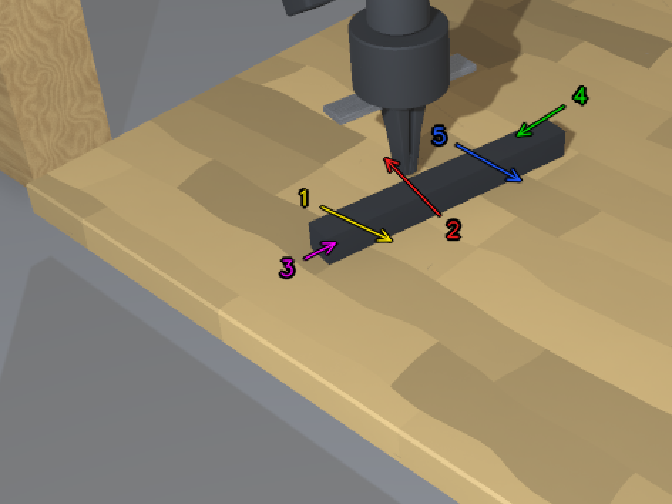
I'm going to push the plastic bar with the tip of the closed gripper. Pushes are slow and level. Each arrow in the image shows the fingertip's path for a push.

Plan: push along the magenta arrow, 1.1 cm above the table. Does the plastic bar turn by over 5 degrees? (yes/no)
no

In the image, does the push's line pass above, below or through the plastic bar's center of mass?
Through it

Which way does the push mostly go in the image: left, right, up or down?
right
